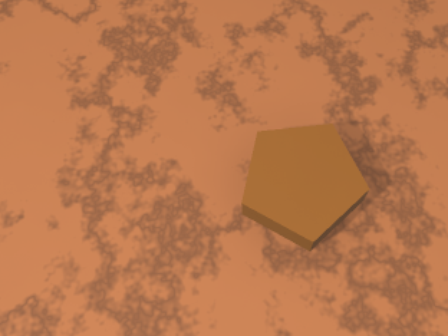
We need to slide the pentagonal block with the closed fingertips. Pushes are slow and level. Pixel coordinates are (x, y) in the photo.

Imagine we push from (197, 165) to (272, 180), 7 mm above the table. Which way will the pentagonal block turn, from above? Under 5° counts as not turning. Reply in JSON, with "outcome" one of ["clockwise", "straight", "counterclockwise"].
{"outcome": "straight"}
